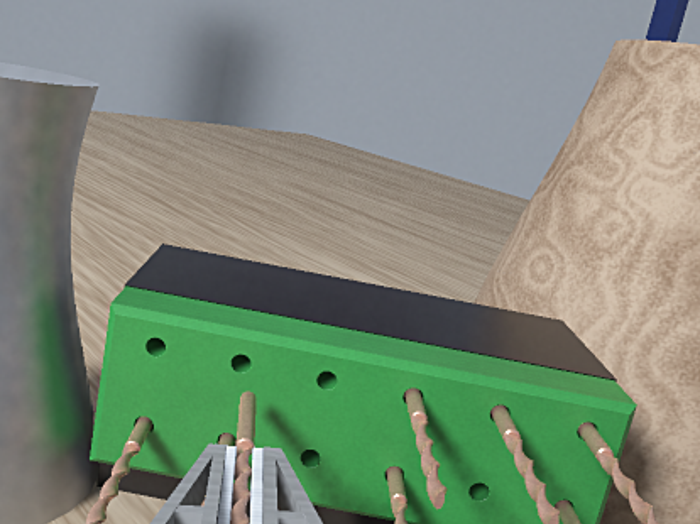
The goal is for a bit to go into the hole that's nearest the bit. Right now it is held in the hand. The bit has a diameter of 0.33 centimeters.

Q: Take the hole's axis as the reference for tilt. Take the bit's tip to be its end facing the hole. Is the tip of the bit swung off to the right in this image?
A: No.
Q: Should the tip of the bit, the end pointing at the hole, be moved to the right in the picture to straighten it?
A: Yes
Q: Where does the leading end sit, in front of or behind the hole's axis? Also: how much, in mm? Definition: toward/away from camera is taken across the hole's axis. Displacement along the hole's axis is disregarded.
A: Behind, 4.0 mm
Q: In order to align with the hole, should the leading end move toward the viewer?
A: Yes
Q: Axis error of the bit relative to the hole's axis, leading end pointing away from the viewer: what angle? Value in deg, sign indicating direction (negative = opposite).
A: 4
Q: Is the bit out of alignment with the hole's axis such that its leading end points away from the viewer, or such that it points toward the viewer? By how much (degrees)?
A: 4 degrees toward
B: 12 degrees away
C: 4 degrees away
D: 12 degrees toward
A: C
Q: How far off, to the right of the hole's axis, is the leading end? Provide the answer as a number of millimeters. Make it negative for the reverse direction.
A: 3.3
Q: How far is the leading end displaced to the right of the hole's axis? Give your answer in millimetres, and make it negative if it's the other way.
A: 3.3
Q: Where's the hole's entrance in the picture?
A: [241, 363]
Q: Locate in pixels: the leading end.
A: [248, 398]
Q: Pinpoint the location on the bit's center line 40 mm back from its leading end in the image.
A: [242, 492]
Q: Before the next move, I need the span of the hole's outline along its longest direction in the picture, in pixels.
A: 20 px
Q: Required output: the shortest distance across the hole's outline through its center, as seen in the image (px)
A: 19 px
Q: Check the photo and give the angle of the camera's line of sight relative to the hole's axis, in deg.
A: 22 degrees
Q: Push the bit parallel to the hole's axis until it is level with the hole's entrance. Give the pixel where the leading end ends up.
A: [251, 384]
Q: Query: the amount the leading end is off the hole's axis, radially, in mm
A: 5.2 mm
